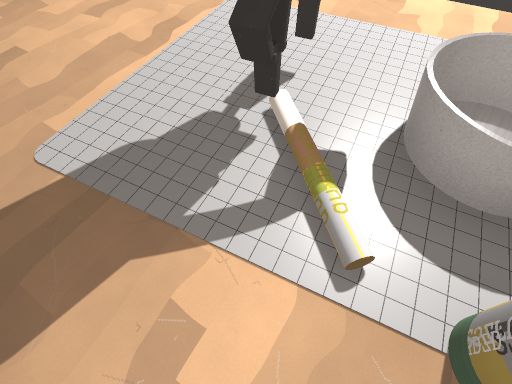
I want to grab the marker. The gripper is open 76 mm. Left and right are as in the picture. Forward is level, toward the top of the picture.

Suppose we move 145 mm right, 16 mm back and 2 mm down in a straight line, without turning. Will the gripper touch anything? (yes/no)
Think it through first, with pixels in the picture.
Path of the gripper's tip: [287, 60] to [484, 74]
Height above the table: 27 mm to 26 mm
After 89 mm, a finger hits the pan at [428, 65].
Answer: yes
